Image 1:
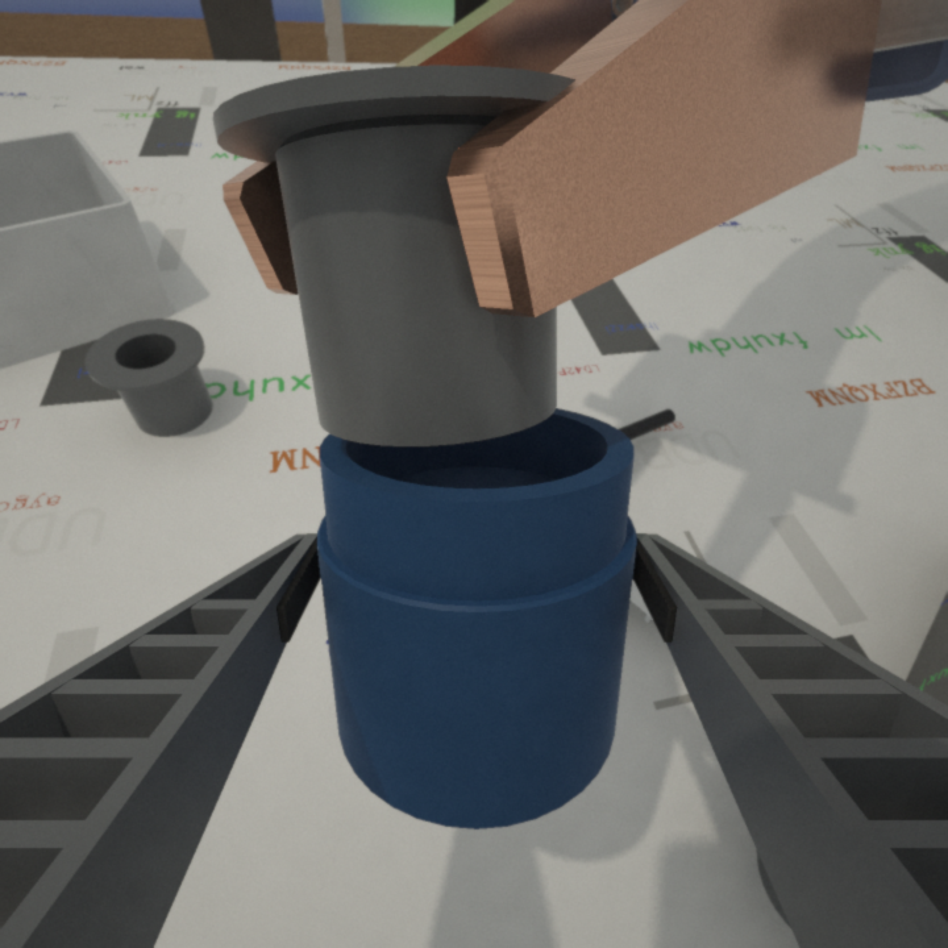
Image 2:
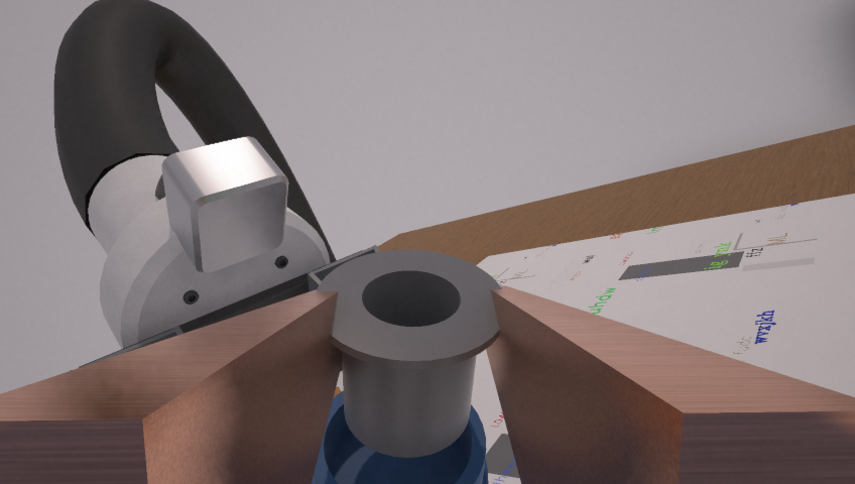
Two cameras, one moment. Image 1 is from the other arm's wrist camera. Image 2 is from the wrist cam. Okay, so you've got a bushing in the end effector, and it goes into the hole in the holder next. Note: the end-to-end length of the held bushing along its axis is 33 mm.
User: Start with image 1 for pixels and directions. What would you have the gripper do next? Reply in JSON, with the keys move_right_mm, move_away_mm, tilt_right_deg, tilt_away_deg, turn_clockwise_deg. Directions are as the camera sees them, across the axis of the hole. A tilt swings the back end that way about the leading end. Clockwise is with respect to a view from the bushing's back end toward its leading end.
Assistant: {"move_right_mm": 5.1, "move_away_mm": 2.5, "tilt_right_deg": 3, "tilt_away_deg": 1, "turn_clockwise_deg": 0}
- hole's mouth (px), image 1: (476, 438)
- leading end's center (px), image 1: (439, 406)
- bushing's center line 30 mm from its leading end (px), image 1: (418, 152)
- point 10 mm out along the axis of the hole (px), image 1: (476, 368)
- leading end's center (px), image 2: (407, 405)
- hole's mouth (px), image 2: (398, 437)
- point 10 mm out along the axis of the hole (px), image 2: (397, 409)
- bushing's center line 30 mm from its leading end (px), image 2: (411, 306)
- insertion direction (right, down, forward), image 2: [-0.02, 0.85, 0.52]
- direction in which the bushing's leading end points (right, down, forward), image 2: [-0.05, 0.88, 0.48]
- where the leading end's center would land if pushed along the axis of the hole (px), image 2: (407, 420)
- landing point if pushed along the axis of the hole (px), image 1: (439, 444)
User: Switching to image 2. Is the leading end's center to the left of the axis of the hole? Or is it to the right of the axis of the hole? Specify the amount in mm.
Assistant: right, 2.3 mm
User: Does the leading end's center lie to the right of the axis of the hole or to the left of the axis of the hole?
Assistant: right
